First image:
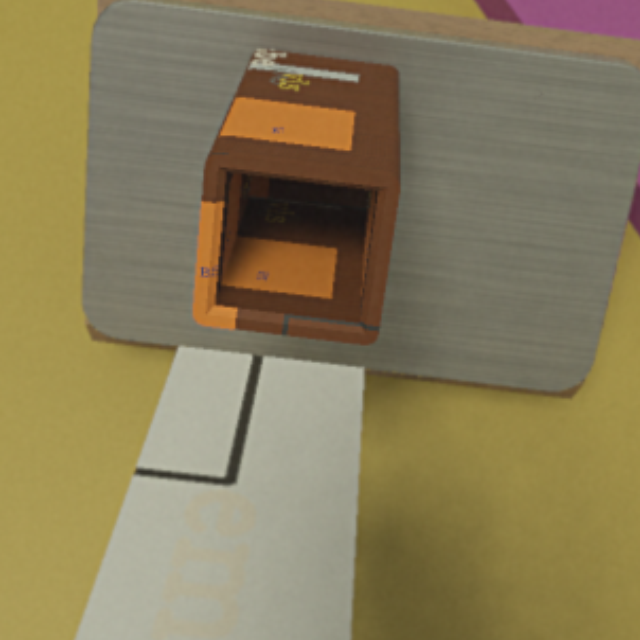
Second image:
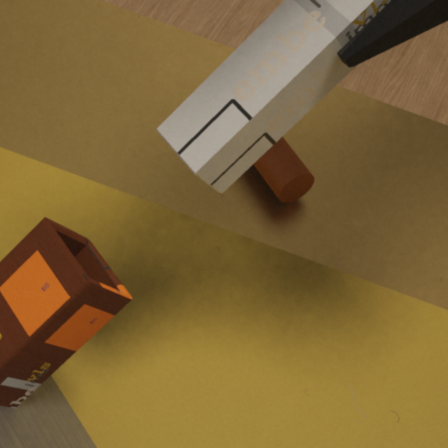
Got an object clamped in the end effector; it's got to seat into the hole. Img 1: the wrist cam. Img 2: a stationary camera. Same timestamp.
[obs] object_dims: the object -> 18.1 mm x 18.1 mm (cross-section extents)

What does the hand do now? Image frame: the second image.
Move the object 1.0 mm towards the camera. Then guide it straight in.
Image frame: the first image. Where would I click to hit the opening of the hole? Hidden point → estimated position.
[294, 252]
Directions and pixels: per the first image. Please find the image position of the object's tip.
[263, 432]
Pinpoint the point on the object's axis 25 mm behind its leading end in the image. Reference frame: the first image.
[228, 621]
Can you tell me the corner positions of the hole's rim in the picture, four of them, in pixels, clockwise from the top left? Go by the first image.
[225, 174], [378, 193], [359, 327], [213, 309]
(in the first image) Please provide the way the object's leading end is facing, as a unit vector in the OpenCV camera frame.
[0.02, -0.35, 0.94]
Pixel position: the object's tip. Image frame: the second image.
[188, 162]
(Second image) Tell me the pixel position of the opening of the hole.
[89, 258]
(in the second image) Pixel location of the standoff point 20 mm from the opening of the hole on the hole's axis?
[139, 209]
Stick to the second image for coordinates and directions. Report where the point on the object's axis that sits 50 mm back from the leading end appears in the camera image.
[330, 24]
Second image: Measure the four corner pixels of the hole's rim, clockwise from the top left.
[52, 224], [89, 243], [124, 291], [89, 276]
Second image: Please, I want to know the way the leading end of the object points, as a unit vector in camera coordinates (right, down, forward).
[-0.69, 0.67, 0.26]
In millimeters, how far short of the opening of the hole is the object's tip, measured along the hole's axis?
38.2 mm
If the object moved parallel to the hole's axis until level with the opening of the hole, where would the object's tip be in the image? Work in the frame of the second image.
[89, 258]
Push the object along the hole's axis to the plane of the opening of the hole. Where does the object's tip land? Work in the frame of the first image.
[296, 258]
